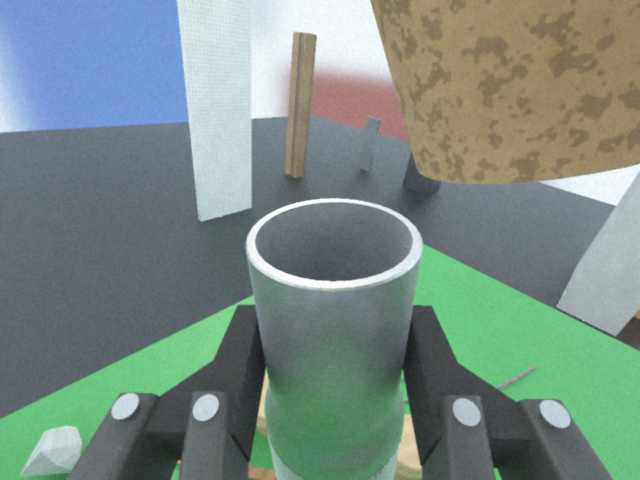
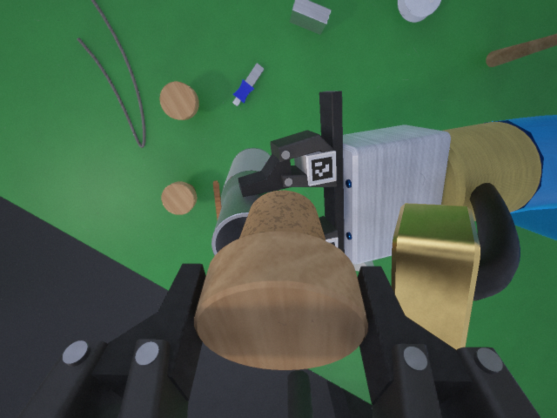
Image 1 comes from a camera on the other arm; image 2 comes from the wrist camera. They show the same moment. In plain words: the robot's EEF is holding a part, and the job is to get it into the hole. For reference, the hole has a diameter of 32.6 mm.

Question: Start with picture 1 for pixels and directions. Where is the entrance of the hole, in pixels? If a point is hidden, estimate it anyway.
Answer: [333, 233]

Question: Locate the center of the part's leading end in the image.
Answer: [534, 144]

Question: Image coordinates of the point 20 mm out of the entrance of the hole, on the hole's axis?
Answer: [332, 135]

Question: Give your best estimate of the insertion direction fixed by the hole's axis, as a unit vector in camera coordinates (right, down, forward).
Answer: [0.03, 0.86, 0.51]

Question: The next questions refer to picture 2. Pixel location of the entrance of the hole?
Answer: [248, 245]

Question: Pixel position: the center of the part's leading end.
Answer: [283, 218]

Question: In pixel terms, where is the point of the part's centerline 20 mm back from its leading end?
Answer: [282, 257]

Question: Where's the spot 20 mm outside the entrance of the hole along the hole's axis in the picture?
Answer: [246, 269]

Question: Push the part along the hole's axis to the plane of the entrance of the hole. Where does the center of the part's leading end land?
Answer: [279, 197]

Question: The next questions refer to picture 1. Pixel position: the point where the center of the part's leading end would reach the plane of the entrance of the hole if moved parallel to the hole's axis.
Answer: [487, 291]

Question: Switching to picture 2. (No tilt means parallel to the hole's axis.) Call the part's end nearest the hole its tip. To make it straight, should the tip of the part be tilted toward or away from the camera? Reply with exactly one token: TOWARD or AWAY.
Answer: AWAY

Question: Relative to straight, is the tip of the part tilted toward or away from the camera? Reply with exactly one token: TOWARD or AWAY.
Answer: TOWARD

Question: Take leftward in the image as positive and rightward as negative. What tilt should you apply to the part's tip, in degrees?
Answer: 5°

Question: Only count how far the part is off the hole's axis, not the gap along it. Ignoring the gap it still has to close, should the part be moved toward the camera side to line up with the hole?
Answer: No

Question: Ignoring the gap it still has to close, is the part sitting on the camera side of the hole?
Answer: Yes

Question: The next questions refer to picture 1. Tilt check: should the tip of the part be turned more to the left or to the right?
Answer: left
